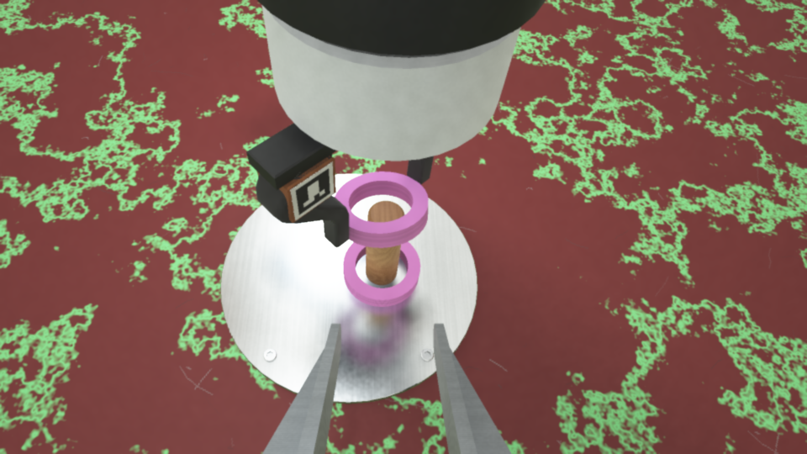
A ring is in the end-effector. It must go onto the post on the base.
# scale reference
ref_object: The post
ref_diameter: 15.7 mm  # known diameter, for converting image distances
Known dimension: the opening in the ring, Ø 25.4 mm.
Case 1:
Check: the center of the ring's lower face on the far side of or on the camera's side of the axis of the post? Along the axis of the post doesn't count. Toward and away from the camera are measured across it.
camera's side
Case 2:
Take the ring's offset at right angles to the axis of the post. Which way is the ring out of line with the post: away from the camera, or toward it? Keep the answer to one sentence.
It is out of line toward the camera.
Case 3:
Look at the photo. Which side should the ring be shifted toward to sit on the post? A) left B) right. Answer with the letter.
B
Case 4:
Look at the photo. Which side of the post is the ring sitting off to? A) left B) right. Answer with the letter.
A
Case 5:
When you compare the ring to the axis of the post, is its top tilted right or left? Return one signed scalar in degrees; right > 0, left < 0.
-5
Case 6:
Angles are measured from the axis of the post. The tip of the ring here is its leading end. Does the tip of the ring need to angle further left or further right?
Further left
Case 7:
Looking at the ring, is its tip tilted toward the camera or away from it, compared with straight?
toward
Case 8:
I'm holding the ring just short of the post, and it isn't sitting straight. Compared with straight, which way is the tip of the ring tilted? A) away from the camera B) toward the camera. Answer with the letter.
B
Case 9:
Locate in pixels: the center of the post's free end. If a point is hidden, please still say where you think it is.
(386, 214)
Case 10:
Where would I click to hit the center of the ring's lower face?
(381, 215)
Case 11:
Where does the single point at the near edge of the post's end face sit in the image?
(385, 227)
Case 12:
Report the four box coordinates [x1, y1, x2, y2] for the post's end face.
[370, 201, 402, 227]
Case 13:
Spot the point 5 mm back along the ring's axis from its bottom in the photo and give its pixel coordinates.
(381, 205)
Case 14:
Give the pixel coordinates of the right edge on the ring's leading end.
(428, 216)
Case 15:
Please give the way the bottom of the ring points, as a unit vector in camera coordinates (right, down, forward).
[0.02, 0.73, 0.68]
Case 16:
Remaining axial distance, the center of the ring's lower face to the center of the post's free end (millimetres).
5 mm
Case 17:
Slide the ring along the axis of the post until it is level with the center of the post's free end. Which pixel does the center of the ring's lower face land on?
(380, 222)
